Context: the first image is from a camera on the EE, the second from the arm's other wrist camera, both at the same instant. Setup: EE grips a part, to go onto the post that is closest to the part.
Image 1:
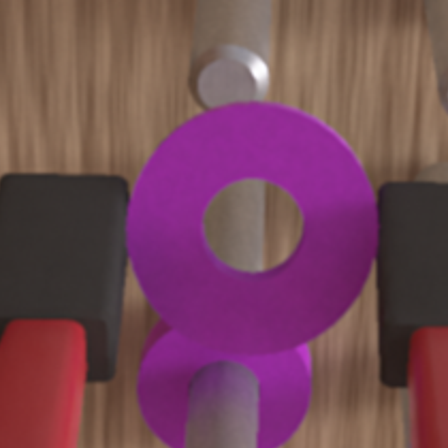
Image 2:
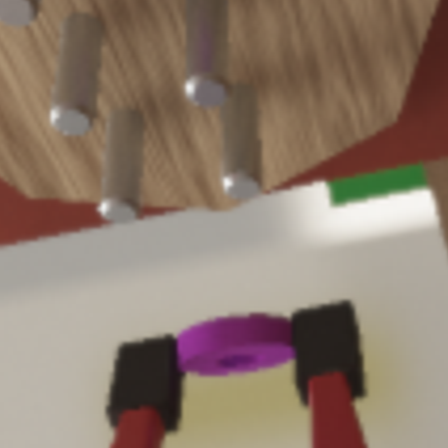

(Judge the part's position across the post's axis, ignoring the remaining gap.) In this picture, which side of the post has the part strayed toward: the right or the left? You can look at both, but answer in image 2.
It has strayed toward the left.
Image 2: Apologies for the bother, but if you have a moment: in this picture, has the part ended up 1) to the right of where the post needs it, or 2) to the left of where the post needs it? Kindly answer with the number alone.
2
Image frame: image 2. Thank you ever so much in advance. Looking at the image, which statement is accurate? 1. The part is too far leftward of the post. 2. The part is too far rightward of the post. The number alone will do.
1
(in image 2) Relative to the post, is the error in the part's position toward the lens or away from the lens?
Away from the lens
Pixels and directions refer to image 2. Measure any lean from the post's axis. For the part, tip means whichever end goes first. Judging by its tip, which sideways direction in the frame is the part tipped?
Left
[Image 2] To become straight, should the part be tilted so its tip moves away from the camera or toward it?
It should be tilted so its tip moves away from the camera.
